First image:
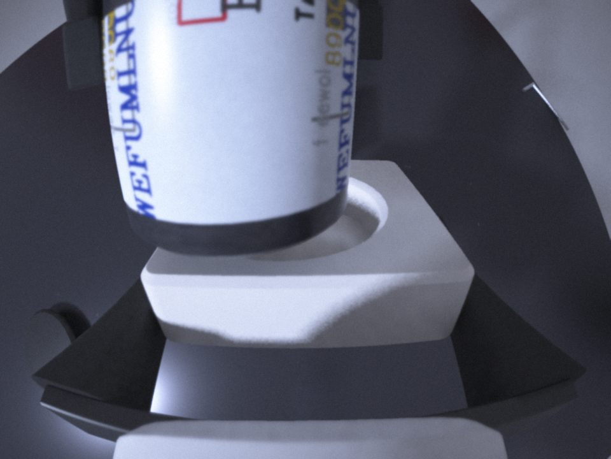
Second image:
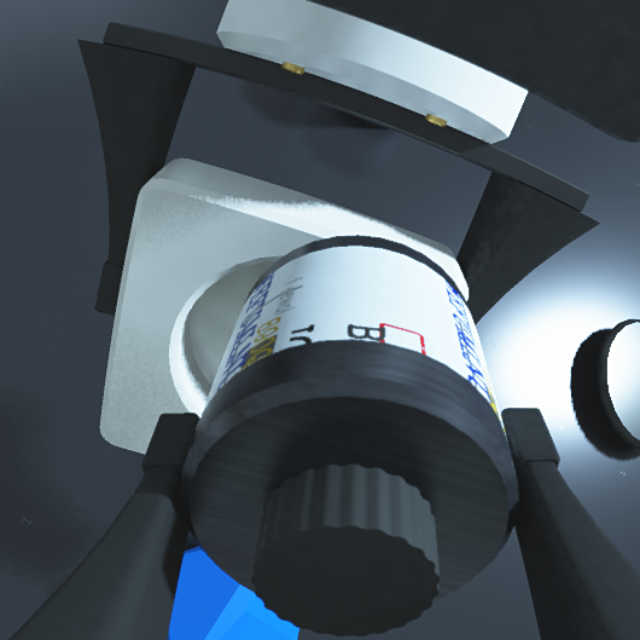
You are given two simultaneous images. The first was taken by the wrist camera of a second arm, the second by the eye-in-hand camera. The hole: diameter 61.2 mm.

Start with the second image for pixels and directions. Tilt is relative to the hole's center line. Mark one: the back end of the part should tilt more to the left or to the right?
right

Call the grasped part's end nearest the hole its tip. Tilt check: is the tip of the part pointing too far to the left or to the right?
right

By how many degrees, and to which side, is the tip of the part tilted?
2.3° to the right

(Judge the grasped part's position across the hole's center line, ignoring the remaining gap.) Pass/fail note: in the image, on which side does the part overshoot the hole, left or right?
Right

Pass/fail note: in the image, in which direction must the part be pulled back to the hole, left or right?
Left

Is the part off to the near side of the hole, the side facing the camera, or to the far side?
near
